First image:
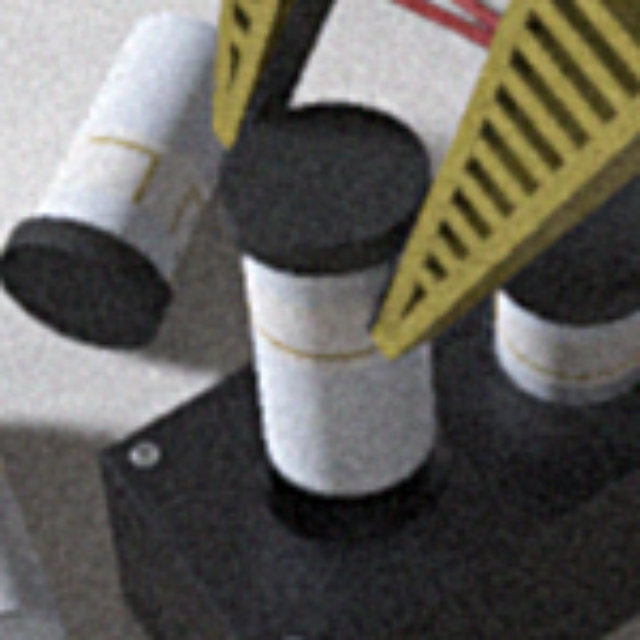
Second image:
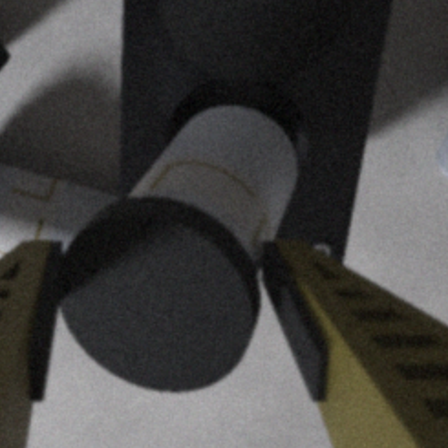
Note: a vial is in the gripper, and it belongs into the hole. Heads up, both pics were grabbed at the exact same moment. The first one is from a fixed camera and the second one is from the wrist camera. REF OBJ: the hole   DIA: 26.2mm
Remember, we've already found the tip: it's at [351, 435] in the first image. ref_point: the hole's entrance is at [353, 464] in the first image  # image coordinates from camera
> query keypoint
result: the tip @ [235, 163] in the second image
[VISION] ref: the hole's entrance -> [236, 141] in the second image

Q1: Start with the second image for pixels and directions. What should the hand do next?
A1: Swing the vial's tail end 12° to the right and 5° further from the camera, pivoting on its tip. Then slide it straight in.
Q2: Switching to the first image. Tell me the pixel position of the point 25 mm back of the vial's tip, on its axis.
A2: [339, 320]
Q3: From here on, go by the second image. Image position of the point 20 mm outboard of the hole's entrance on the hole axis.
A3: [233, 190]
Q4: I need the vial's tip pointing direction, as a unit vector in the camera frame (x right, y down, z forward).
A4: [0.35, -0.38, 0.85]
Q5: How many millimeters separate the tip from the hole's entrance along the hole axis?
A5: 9 mm
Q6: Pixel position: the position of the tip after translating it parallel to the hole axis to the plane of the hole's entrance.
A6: [236, 142]
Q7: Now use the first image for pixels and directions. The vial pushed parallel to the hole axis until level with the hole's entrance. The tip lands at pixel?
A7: [353, 465]
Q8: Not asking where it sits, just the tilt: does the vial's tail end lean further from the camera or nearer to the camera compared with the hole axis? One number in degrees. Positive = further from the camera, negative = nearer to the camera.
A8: 13
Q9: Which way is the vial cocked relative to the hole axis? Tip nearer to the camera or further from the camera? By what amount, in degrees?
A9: 13° nearer
